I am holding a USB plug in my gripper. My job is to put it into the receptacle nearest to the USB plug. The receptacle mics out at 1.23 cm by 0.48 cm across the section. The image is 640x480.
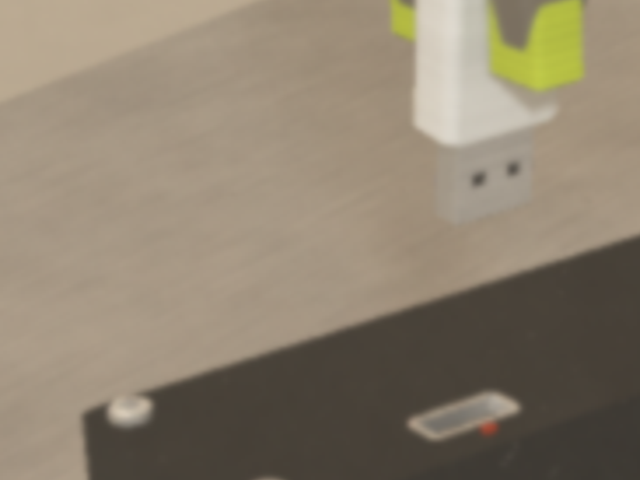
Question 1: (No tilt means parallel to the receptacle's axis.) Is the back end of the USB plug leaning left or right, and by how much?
Right, 3°
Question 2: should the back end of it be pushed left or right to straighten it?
left
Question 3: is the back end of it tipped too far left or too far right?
right
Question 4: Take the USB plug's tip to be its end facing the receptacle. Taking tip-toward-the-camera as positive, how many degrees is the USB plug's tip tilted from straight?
-5 degrees
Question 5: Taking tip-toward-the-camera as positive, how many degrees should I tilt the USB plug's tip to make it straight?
5 degrees
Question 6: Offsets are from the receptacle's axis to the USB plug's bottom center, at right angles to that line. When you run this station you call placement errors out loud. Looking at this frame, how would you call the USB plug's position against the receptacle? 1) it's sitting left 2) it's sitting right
2
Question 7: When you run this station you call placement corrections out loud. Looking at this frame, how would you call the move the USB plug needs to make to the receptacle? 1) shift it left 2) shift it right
1
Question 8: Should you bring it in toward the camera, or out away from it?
In toward the camera
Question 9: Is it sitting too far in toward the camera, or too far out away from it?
Too far out away from it
